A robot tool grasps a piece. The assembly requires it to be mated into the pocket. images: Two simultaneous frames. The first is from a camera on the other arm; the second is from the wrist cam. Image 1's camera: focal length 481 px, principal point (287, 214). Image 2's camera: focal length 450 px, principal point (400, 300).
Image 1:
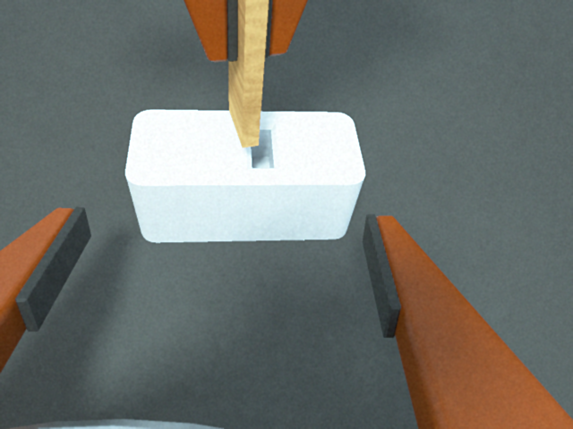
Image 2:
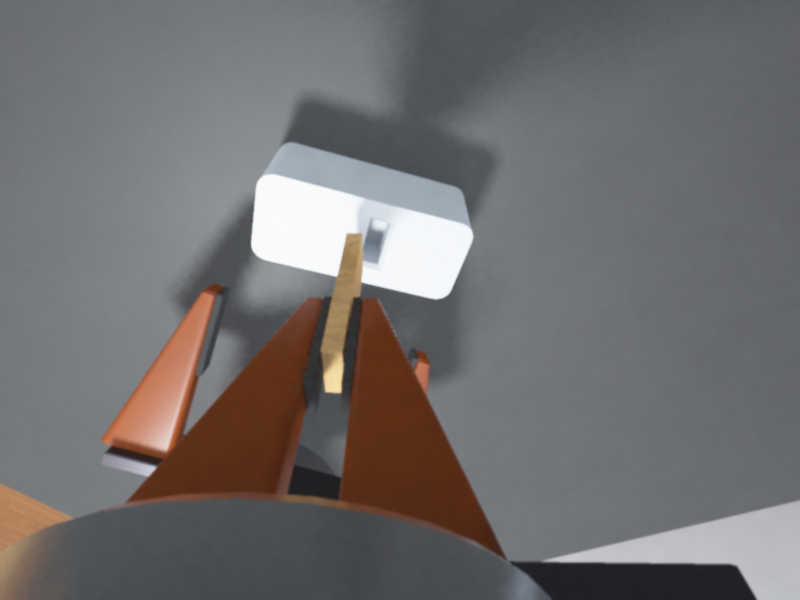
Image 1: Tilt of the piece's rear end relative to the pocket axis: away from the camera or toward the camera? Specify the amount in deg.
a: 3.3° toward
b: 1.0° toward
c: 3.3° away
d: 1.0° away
a
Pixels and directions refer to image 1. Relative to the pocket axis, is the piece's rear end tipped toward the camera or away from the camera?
toward
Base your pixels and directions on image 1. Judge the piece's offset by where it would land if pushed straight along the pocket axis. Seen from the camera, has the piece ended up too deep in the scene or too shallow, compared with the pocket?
Too shallow
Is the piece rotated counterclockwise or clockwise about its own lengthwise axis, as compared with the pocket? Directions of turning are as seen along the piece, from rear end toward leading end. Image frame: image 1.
counterclockwise
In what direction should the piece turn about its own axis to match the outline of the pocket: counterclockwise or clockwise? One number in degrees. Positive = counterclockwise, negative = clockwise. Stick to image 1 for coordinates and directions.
-13.7
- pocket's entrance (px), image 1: (262, 145)
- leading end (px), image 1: (243, 128)
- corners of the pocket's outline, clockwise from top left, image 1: (250, 126), (271, 126), (274, 165), (252, 165)
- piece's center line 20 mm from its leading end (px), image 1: (244, 76)
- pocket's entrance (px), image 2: (374, 244)
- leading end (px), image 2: (355, 252)
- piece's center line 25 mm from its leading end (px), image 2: (346, 302)
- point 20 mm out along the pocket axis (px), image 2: (370, 278)
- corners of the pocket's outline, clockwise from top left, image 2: (370, 220), (390, 225), (378, 267), (359, 262)
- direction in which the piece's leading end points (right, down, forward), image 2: [0.03, -0.65, 0.76]
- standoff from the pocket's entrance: 0.71 cm
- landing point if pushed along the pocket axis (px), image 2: (357, 241)
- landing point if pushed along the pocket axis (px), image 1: (243, 145)
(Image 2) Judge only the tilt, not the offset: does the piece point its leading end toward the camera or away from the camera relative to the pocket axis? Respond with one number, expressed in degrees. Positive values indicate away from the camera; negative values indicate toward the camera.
-3.3
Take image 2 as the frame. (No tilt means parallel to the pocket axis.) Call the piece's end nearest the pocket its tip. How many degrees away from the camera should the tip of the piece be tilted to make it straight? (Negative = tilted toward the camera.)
3.3°
